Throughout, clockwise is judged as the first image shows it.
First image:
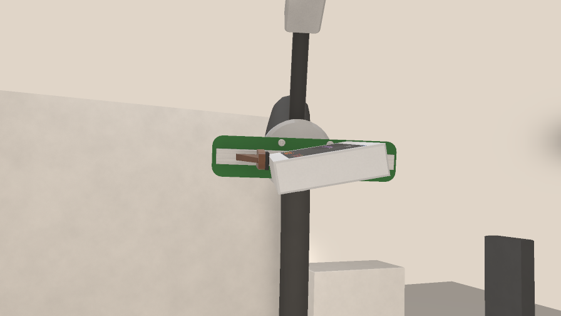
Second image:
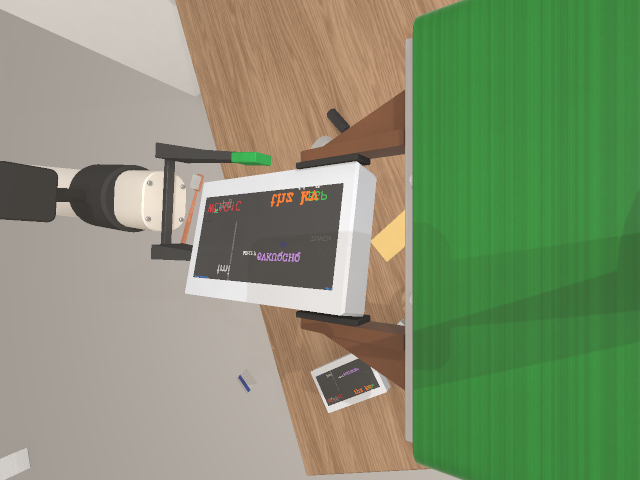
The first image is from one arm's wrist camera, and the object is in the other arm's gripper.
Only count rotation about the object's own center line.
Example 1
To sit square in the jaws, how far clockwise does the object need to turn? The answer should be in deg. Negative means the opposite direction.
11

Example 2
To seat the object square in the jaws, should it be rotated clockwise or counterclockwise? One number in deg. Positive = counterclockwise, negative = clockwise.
-11
